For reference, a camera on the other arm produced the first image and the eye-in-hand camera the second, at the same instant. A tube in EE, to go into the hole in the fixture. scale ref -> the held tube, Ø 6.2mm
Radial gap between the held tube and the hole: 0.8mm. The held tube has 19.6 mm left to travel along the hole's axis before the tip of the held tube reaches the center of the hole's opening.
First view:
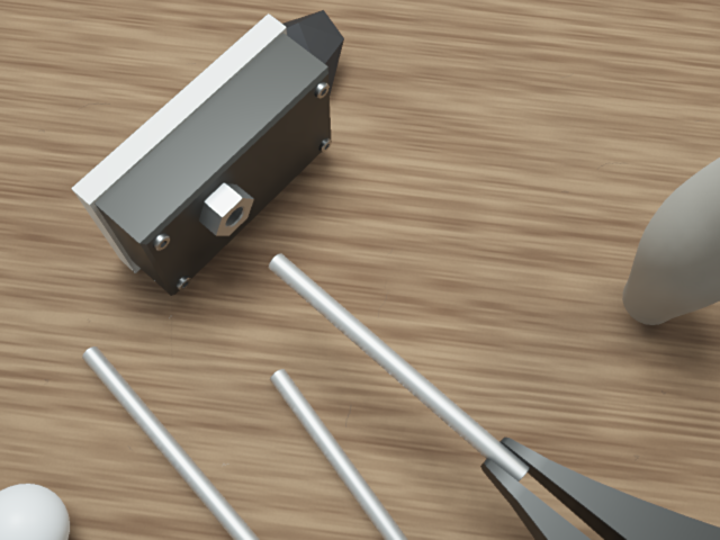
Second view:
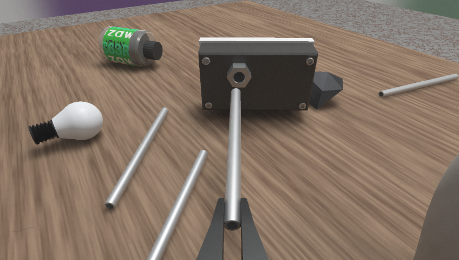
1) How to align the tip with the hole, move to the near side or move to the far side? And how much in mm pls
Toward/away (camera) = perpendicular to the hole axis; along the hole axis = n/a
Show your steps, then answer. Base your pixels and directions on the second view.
The second view: tip at [235, 92], hole at [239, 77]
The first view: tip at [275, 261], hole at [235, 217]
Let g be the gap along the axis, d the offset away from the second view's camera, and s the offset to the right in the second view
s ≈ -2.2 mm
In the second view it looks 9.4 mm out along the axis: 0.43 g + 0.9 d + 0.01 s = 9.4
In the first view it looks 18.4 mm out along the axis: 0.93 g + 0.37 d + 0.08 s = 18.4
Solving: g = 19.5 mm, d = 1.1 mm
Answer: Near side, 1.1 mm
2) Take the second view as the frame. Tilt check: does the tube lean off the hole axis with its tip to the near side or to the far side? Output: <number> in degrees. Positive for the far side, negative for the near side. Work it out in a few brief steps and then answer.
If it were straight, the tube would be seen about 28° from end-on
It's seen about 28° from end-on
Its rear end leans 28 - 28 = 0°
Answer: 0
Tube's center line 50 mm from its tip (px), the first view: [395, 365]
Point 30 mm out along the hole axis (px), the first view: [304, 275]
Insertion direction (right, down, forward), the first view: [-0.75, -0.62, 0.24]
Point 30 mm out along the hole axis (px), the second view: [239, 99]
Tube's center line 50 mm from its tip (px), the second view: [234, 140]
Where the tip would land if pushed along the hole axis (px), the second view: [235, 79]
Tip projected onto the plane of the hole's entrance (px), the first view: [230, 223]
